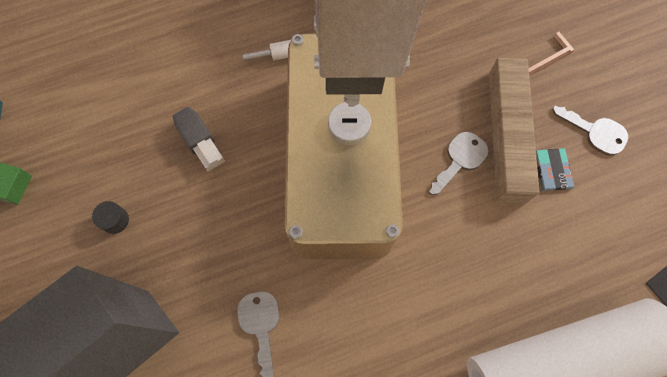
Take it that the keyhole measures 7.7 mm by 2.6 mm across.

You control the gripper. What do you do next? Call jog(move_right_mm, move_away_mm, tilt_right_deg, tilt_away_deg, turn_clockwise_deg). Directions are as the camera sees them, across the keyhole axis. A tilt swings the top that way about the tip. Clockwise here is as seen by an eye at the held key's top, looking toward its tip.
jog(0.0, 0.0, 0, 0, 0)
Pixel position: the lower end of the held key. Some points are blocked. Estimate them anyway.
[351, 104]
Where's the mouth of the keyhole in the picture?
[349, 120]
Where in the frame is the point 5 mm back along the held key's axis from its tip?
[351, 99]
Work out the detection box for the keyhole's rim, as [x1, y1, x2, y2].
[342, 118, 357, 122]
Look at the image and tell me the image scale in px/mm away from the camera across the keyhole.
1.8
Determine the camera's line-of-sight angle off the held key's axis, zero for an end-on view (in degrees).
27
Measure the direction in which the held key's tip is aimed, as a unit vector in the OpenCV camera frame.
[-0.01, 0.31, 0.95]
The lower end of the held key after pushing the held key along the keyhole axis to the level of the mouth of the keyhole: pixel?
[349, 120]
